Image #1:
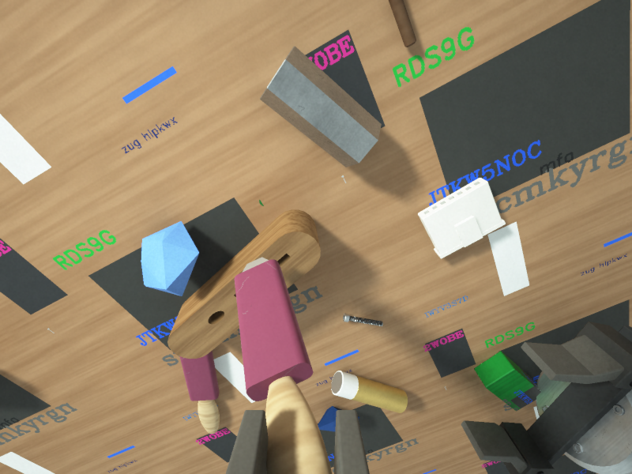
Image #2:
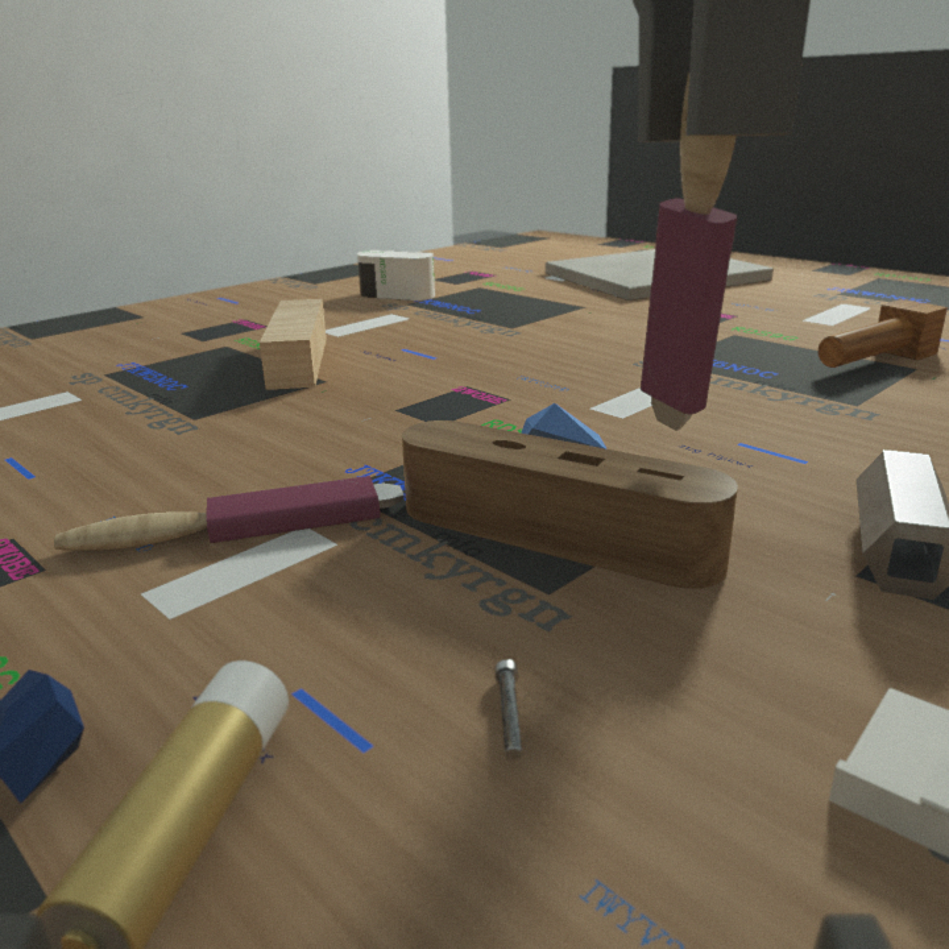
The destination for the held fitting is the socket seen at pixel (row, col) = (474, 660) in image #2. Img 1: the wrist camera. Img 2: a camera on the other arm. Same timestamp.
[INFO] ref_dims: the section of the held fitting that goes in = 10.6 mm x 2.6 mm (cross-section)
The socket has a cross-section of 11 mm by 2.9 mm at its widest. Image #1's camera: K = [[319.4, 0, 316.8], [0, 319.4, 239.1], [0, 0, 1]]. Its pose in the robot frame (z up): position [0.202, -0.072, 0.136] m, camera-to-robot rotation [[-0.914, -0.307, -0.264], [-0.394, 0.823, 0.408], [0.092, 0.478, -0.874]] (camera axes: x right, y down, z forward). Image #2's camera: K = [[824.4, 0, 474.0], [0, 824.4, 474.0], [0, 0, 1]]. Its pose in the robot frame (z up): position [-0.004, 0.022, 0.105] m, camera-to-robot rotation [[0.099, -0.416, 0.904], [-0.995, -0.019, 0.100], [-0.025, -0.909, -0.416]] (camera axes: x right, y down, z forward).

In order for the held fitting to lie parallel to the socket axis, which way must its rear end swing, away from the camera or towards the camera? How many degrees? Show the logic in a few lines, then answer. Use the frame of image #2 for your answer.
If it were straight, the held fitting would be seen about 69° from end-on
It's seen about 58° from end-on
Its rear end leans 69 - 58 = 11° towards the camera, so its tip points away from the camera
=> away, 11°
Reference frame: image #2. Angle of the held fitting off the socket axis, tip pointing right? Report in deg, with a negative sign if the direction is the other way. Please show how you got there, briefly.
Tip at (668, 424)
50 mm back along its center line: (695, 223)
If it were straight, that would be at (685, 213)
The difference has a component of 10.9 px right
At about 4.79 px/mm, that's 10.9 / 4.79 = 2.3 mm
Its rear end leans asin(2.3 / 50) = 3° that way, so its tip points left
=> -3
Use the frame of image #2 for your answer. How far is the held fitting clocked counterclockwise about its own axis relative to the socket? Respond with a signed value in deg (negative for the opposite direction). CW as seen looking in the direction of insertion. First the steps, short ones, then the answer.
Across its tip, its midline runs from (659, 419) to (678, 430)
Matched to the socket, that would run from (656, 421) to (681, 428)
So it's rolled about 23° clockwise
=> -23
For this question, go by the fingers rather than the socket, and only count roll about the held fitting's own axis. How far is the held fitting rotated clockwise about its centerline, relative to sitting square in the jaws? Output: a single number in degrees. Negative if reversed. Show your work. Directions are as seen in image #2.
Across its tip, its midline runs from (659, 419) to (678, 430)
Square in the fingers, that would run from (662, 418) to (675, 431)
So it's rolled about 19° counterclockwise
=> -19
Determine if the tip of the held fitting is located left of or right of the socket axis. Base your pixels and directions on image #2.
right
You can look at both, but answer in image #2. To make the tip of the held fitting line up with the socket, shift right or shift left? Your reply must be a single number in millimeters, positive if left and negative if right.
1.1
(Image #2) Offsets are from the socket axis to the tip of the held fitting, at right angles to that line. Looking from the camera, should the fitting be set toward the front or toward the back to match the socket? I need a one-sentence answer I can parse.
It should be set toward the front.
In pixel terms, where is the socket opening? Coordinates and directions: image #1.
(279, 263)
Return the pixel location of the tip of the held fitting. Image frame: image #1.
(255, 261)
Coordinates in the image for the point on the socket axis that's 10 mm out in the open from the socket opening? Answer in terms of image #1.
(279, 277)
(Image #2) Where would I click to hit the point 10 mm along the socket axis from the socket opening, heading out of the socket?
(663, 435)
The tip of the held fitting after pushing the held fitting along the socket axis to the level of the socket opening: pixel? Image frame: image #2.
(666, 456)
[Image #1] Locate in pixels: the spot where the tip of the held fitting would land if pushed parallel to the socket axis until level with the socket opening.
(256, 250)
